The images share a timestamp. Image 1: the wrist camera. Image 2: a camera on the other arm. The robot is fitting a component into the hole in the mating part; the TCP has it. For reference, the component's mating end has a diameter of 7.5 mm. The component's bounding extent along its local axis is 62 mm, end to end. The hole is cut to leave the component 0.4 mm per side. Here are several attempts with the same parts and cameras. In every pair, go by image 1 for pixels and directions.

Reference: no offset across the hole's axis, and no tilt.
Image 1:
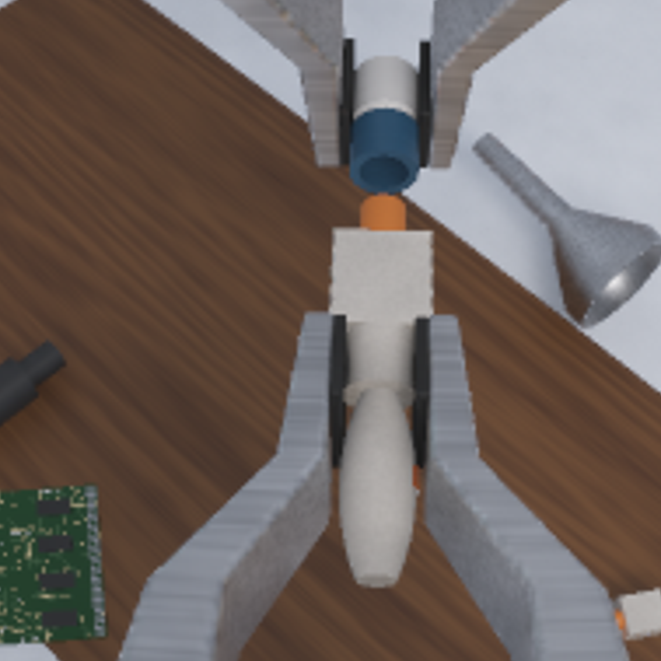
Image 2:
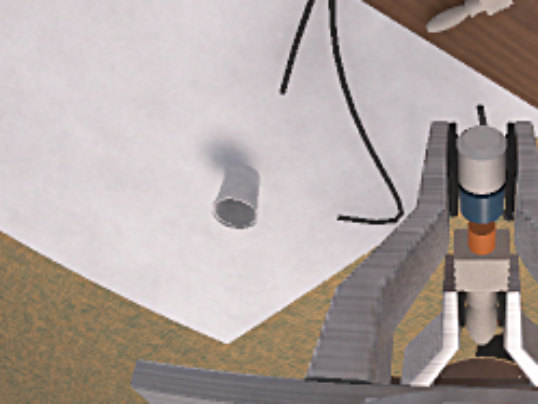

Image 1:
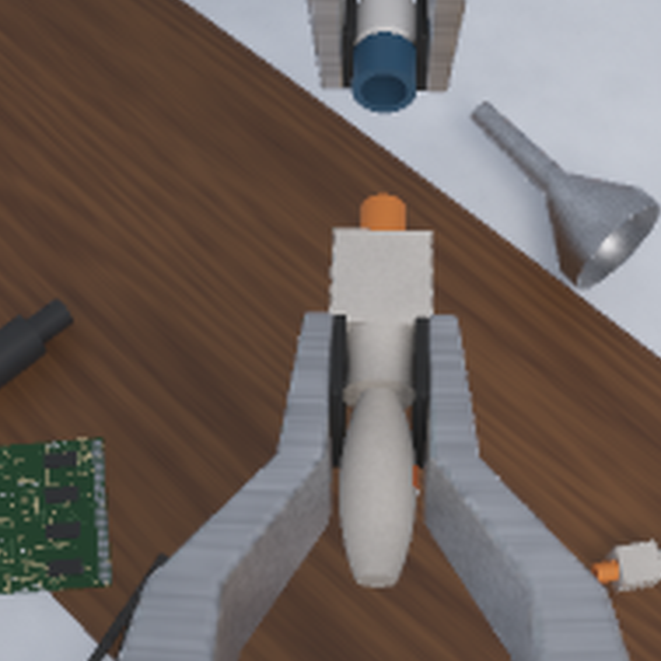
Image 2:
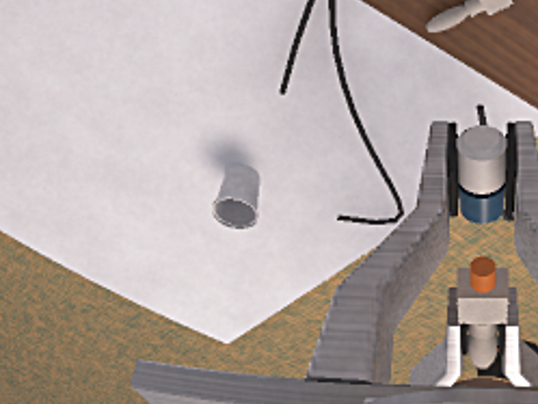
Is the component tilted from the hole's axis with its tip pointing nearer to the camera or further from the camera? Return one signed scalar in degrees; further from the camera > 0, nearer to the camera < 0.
0
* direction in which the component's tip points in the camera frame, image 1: [0.00, -0.83, 0.55]
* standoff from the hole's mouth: 26.7 mm

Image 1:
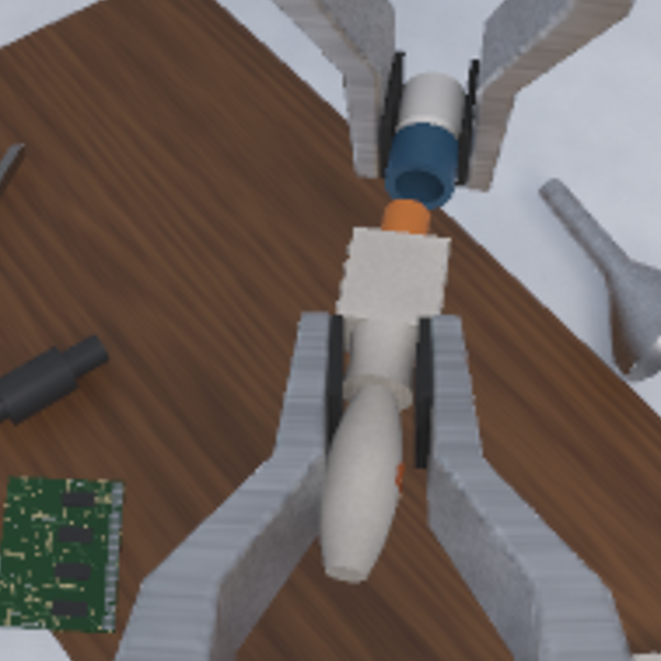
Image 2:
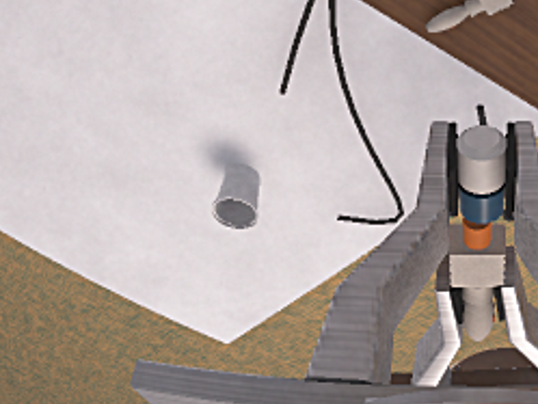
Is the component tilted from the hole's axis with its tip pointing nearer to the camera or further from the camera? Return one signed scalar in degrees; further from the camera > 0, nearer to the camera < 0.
0
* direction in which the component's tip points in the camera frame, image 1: [0.13, -0.80, 0.58]
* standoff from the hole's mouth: 5.7 mm

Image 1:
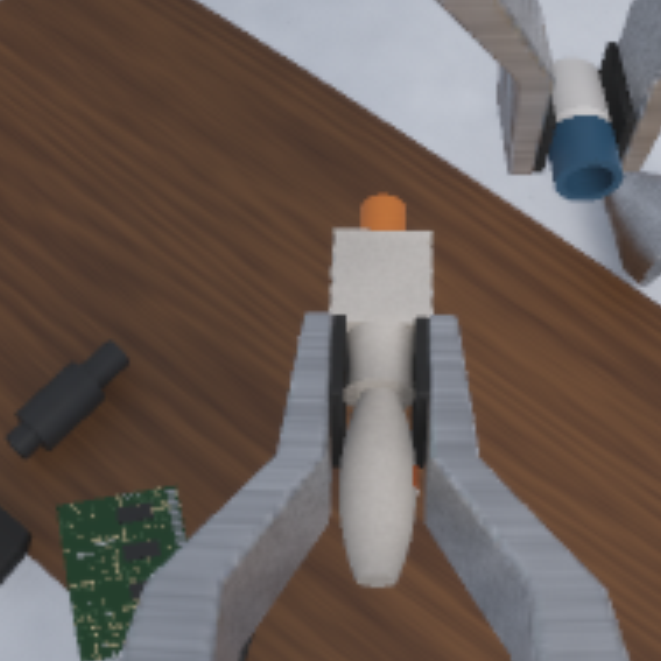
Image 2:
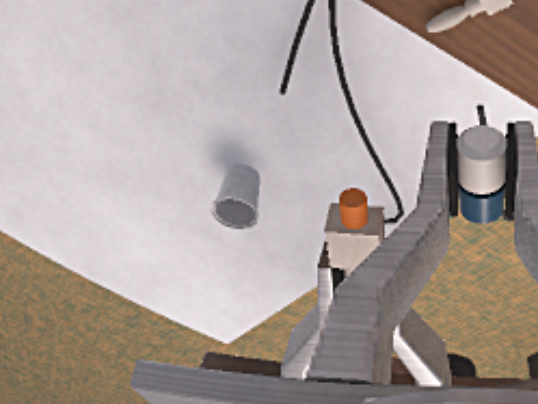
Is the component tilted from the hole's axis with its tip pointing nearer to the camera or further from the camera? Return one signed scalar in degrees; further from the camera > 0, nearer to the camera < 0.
4
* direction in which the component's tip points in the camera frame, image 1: [0.00, -0.83, 0.55]
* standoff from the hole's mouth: 1.4 mm
